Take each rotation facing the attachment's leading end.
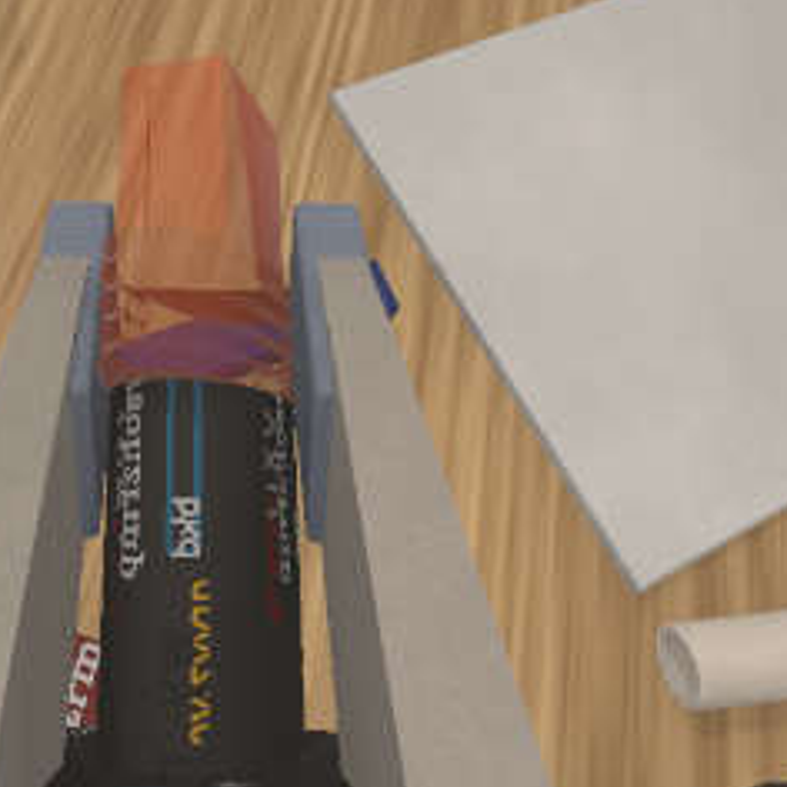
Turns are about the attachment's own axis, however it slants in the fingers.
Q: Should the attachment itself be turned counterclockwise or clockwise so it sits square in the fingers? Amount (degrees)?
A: 17.5 degrees counterclockwise
